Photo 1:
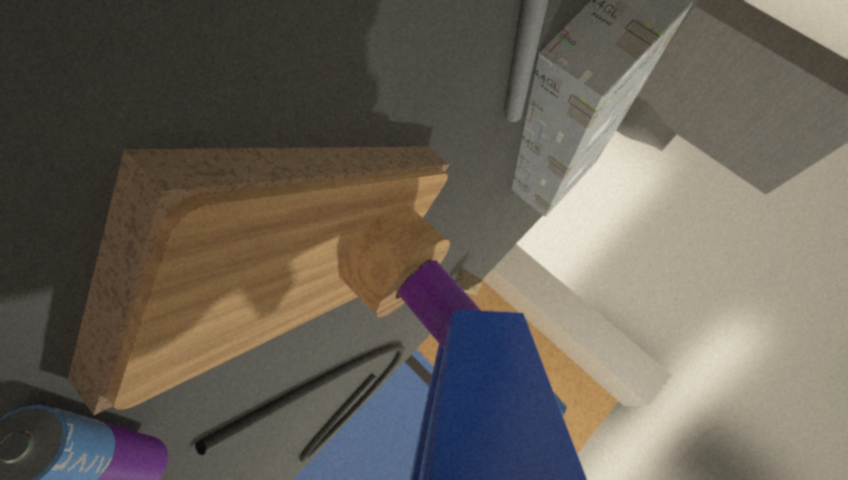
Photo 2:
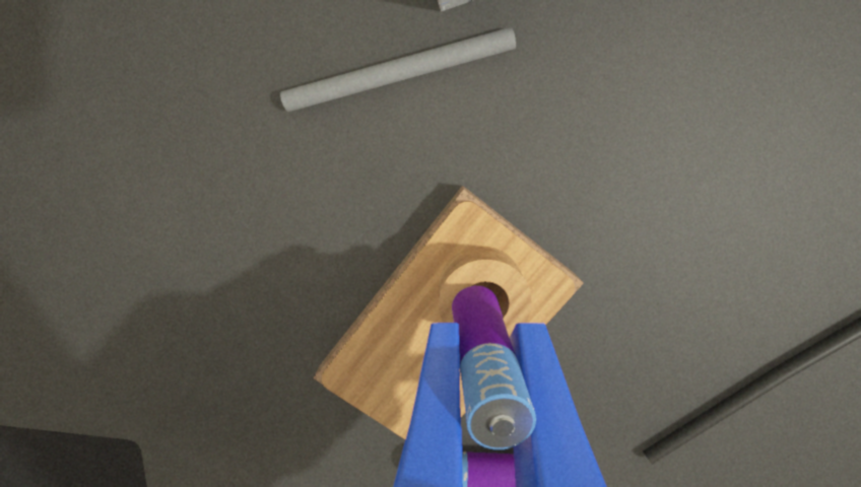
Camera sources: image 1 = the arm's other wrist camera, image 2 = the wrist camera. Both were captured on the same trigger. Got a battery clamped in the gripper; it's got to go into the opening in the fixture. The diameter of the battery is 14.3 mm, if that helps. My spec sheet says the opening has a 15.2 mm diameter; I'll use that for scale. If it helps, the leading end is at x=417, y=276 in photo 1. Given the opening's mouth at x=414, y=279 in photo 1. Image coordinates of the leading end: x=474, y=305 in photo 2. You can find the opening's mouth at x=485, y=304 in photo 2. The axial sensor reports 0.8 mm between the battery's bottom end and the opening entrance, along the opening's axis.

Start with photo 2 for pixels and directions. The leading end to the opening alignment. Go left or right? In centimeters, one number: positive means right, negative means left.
0.33
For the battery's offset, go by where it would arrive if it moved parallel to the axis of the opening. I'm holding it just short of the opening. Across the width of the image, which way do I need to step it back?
To the right.
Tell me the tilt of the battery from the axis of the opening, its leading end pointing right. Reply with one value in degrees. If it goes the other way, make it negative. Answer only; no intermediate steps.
-1
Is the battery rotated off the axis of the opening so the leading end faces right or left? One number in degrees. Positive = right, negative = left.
-1
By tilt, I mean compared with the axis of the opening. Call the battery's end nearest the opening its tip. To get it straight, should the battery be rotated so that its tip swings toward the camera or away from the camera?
Away from the camera
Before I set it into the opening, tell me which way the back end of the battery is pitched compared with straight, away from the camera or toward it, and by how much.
Away from the camera by 6°
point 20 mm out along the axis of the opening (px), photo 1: x=466, y=328
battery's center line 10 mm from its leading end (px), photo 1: x=440, y=304
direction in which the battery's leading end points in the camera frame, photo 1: [-0.65, -0.72, 0.25]
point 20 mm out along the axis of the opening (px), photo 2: x=492, y=333
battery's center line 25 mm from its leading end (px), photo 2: x=485, y=352
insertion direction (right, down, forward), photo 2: [0.00, -0.26, 0.97]
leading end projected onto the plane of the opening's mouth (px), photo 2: x=474, y=304
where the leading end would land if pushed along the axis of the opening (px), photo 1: x=414, y=274
